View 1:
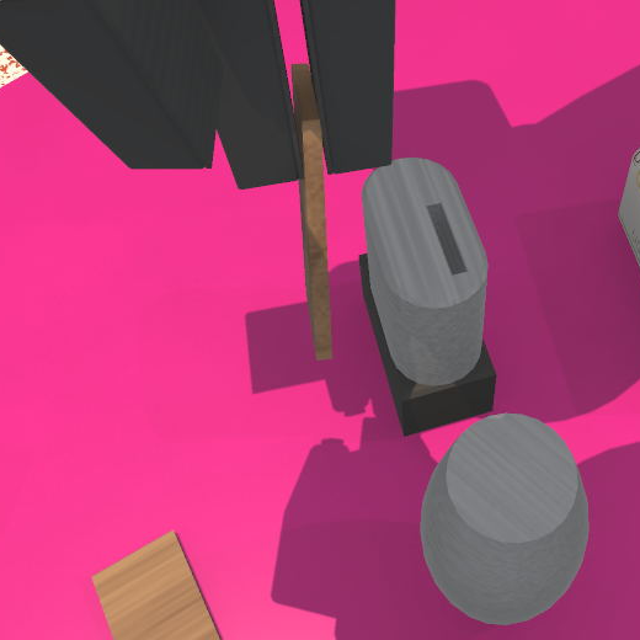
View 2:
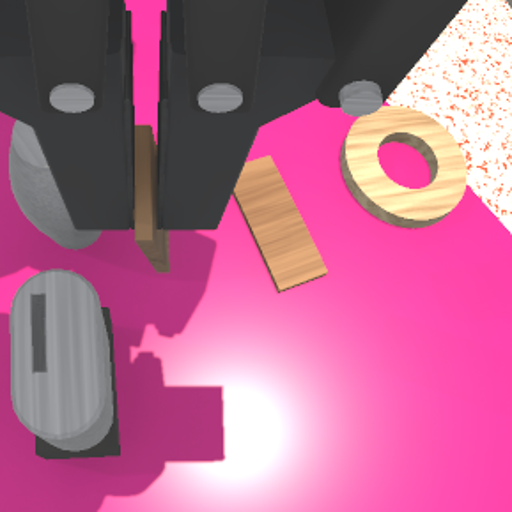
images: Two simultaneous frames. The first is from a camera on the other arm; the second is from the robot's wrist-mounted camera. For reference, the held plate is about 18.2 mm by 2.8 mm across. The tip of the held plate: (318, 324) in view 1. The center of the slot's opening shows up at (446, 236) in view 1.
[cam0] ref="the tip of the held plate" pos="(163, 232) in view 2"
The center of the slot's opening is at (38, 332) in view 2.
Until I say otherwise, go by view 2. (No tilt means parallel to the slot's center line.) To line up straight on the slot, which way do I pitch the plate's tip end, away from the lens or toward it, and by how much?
Toward the lens, 13°

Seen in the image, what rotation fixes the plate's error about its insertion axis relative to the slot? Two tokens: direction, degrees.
anticlockwise 4

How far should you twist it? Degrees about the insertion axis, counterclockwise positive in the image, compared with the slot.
+4

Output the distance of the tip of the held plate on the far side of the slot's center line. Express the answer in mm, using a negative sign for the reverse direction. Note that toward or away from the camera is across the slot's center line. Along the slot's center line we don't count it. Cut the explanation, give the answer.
14

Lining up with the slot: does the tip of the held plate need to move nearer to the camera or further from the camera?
Nearer

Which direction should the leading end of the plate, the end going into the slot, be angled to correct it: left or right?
left

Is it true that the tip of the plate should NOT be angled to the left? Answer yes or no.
no

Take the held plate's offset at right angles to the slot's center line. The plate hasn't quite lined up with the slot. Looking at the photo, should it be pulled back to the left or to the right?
It should be pulled back to the left.

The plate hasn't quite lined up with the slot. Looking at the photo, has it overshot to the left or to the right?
It has overshot to the right.
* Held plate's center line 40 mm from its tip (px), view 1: (307, 135)
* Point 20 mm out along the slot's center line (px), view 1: (447, 174)
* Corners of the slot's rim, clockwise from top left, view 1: (426, 205), (440, 201), (467, 270), (452, 274)
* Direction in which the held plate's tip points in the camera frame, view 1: [-0.05, 0.83, 0.55]
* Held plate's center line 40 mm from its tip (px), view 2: (147, 192)
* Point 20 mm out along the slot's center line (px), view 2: (22, 305)
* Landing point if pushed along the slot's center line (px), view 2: (162, 249)
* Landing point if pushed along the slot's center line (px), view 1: (323, 350)
